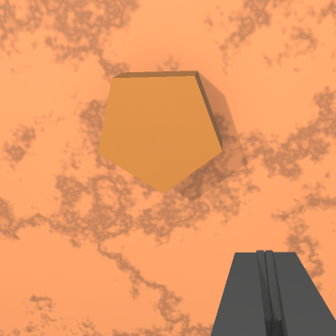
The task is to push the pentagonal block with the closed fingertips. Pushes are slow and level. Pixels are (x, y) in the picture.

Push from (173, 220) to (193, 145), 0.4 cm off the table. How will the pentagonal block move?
It slides, and turns counterclockwise by about 15° (seen from above).

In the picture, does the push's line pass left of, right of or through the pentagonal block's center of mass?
Right of it

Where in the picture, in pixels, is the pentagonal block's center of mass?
(160, 127)
